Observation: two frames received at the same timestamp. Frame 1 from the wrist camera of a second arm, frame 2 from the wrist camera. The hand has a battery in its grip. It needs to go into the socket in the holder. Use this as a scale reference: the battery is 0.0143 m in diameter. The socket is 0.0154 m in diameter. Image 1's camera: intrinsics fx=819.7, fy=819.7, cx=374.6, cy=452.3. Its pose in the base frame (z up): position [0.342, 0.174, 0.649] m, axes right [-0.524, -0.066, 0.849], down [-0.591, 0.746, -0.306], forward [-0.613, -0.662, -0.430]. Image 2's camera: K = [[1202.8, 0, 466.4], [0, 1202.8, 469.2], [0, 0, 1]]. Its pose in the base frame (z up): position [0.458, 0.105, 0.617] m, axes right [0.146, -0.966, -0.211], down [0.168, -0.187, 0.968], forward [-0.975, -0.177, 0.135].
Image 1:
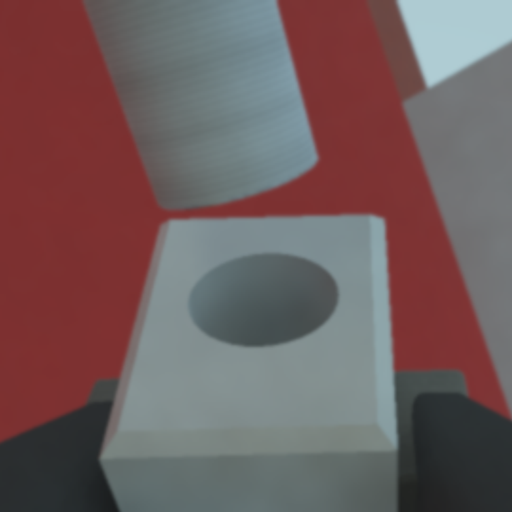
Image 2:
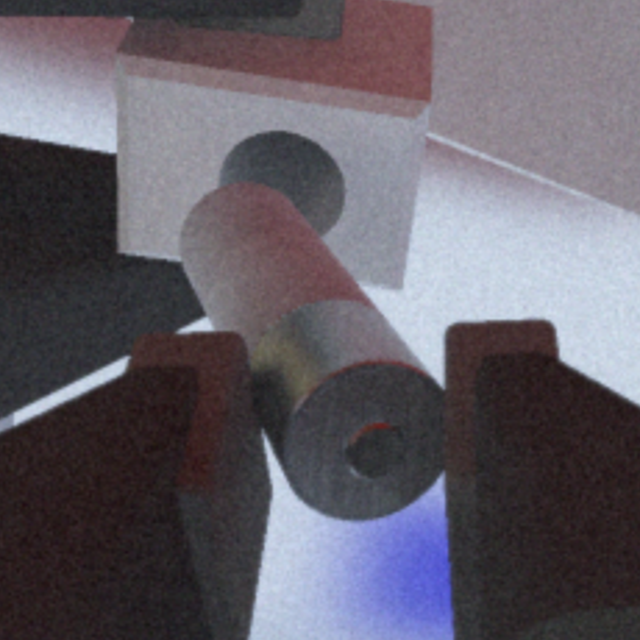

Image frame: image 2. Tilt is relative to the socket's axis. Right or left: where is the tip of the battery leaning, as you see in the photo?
left

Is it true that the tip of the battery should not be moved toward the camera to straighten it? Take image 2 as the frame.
No

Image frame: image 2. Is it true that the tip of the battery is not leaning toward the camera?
Yes

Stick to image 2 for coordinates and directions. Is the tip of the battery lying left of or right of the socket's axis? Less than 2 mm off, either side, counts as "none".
left

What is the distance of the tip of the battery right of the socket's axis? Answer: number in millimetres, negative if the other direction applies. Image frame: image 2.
-3

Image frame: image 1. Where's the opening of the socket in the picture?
[263, 297]

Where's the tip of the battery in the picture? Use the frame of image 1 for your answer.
[239, 184]

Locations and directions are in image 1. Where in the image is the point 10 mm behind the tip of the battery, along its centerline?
[200, 60]

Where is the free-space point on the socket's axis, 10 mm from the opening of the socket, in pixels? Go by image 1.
[251, 210]

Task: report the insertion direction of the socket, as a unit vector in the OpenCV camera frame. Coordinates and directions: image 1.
[0.01, 0.66, 0.75]

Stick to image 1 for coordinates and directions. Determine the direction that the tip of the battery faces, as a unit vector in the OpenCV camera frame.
[0.24, 0.84, 0.49]

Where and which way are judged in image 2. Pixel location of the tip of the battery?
[243, 244]

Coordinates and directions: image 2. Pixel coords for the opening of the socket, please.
[282, 190]

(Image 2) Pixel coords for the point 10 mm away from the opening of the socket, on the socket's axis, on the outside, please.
[273, 231]

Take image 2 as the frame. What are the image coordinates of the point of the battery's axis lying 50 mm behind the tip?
[371, 445]

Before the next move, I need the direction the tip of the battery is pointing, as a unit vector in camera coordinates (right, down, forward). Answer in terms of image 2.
[-0.35, -0.47, 0.81]

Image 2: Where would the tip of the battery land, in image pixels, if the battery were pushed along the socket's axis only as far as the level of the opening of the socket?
[258, 185]

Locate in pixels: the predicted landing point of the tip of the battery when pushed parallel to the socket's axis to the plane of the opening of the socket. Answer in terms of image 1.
[258, 315]

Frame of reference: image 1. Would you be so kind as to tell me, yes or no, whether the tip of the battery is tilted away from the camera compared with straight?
No

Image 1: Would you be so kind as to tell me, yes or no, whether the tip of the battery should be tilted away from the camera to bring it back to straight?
Yes

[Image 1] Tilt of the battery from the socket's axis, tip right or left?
right

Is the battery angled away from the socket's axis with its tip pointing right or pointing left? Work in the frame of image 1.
right
